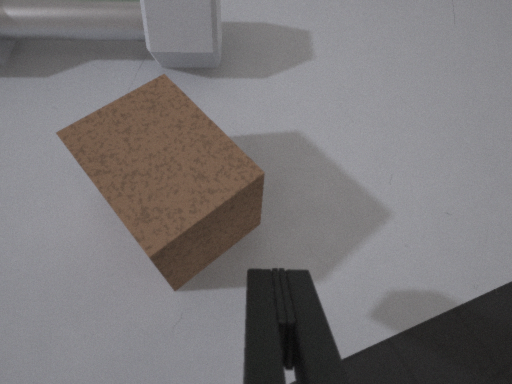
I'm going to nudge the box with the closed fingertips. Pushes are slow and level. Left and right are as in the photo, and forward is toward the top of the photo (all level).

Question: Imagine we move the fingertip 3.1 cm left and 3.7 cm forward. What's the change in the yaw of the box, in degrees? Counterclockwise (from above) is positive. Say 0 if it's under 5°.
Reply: 0

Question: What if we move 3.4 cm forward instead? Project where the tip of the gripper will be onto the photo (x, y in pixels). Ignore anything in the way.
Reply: (275, 203)

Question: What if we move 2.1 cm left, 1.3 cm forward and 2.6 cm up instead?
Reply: (216, 226)

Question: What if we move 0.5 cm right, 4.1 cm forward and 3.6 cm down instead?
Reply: (278, 223)

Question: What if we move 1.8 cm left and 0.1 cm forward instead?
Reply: (229, 283)
